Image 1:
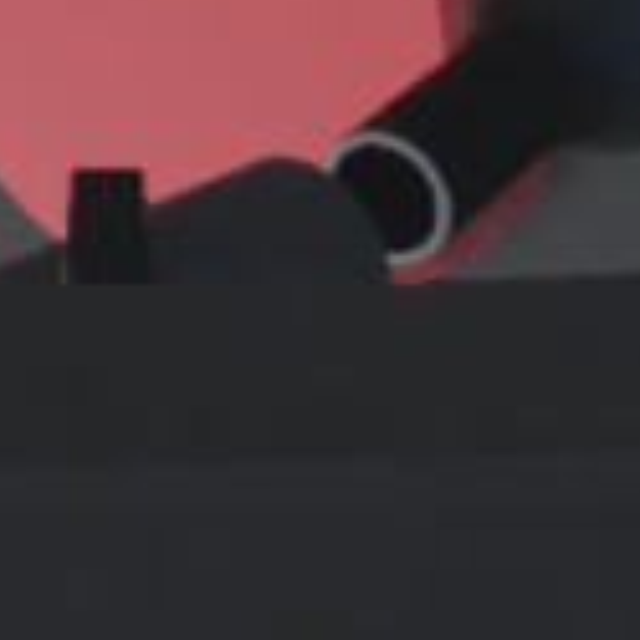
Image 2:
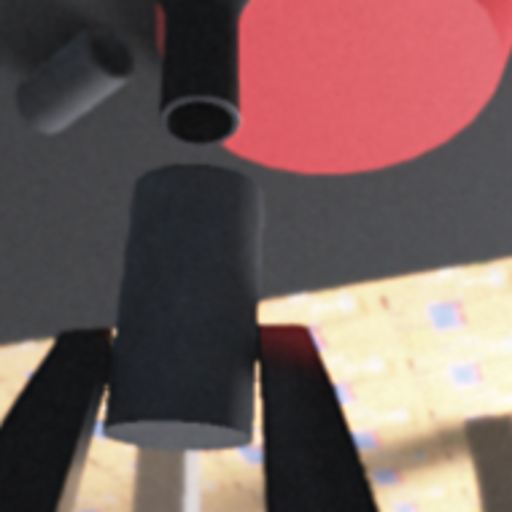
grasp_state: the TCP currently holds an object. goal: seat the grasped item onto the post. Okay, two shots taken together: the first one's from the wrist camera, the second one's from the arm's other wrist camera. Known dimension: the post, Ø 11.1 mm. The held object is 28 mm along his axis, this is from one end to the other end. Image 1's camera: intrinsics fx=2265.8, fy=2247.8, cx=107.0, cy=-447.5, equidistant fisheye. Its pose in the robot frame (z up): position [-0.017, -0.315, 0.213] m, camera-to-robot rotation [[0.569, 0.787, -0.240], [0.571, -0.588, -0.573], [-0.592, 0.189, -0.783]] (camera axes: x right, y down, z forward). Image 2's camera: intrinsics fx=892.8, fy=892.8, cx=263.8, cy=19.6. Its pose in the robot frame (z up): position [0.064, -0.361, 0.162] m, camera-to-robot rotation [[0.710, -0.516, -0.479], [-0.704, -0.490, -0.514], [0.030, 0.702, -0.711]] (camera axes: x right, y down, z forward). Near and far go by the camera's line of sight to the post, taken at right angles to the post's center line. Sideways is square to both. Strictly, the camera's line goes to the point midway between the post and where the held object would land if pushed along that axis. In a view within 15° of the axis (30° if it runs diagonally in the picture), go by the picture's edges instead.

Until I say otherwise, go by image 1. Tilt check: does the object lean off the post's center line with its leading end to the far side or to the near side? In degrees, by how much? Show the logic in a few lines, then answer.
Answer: If it were straight, the object would be seen about 43° from end-on
It's seen about 47° from end-on
Its tail end leans 47 - 43 = 4° to the far side, so its leading end points to the near side
Answer: 4° to the near side

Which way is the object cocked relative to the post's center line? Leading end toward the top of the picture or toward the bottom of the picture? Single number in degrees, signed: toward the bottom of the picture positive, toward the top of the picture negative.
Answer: 10

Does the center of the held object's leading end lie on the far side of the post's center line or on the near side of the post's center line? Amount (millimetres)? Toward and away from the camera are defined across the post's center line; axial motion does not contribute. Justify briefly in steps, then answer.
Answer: Image 1: leading end at (305, 265), post at (384, 199)
Image 2: leading end at (198, 191), post at (199, 123)
Let g be the gap along the axis, d the offset away from image 1's camera, and s the offset downward in image 1
s ≈ 0.1 mm
In image 1 it looks 7.1 mm out along the axis: 0.65 g + 0.76 d = 7.1
In image 2 it looks 0.0 mm across the axis (right is positive): 0.81 d + 0.58 s = 0.0
Solving: g = 11.0 mm, d = -0.1 mm
Answer: 0.1 mm to the near side

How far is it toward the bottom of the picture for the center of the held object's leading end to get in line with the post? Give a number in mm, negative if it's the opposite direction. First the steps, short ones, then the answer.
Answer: Leading end at (305, 265), post at (384, 199)
Gap along the axis ≈ 11.1 mm
Pushed straight on, it lands at (385, 200)
Its miss has a component of 1.6 px toward the bottom of the picture
Scale that way ≈ 13.51 px/mm
Offset = 1.6 / 13.51 = 0.1 mm
Answer: -0.1

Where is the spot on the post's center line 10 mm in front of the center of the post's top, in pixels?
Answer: (311, 257)

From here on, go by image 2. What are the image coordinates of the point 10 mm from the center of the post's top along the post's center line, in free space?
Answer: (198, 185)

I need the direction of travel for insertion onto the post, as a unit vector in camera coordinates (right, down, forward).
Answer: [-0.03, -0.70, 0.71]

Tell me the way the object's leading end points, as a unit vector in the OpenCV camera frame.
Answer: [0.03, -0.82, 0.58]

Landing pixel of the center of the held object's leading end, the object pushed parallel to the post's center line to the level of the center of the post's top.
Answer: (199, 122)
